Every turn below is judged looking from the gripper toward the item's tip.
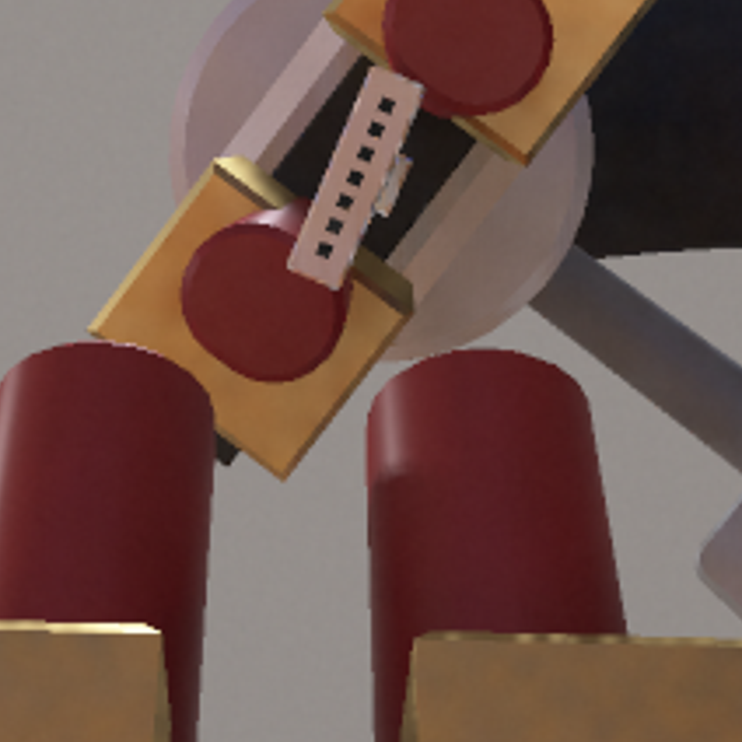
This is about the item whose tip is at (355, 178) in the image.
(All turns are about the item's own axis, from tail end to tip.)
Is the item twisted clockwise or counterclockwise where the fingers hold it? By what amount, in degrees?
clockwise, 14°
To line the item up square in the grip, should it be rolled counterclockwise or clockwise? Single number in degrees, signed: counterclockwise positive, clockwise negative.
14
